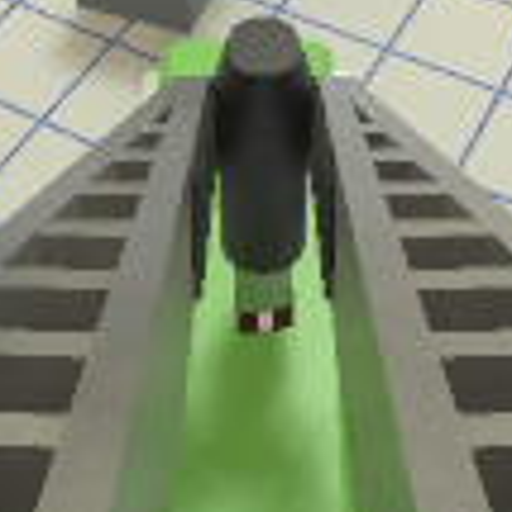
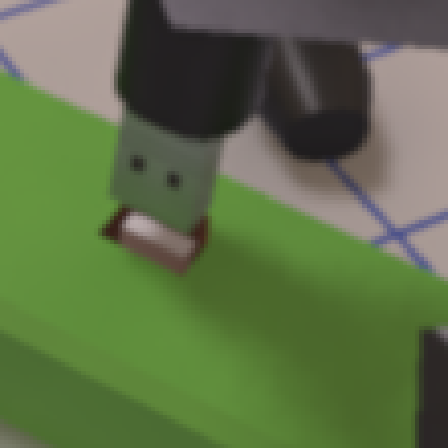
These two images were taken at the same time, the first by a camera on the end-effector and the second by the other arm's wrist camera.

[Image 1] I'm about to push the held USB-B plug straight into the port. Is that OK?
Yes. It's lined up and straight, so push it straight in.
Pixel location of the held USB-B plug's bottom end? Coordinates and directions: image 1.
(262, 288)
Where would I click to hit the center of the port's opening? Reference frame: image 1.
(265, 307)
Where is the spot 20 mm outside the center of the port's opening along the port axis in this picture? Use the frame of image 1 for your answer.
(265, 222)
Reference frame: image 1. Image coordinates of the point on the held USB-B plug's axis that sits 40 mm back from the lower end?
(263, 90)
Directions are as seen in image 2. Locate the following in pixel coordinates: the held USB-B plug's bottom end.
(166, 193)
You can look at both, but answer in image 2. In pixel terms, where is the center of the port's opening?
(160, 228)
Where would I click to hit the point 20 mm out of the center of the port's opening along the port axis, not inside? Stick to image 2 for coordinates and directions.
(191, 66)
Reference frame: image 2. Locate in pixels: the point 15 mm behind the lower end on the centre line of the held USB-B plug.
(190, 69)
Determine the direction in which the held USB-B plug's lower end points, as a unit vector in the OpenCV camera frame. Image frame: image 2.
[-0.05, 0.71, 0.70]
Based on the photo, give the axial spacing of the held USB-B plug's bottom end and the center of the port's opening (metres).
0.0049 m
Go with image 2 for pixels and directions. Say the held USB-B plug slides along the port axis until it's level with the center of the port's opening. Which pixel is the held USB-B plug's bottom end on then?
(159, 231)
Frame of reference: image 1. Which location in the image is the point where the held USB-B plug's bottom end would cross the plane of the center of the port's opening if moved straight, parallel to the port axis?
(262, 307)
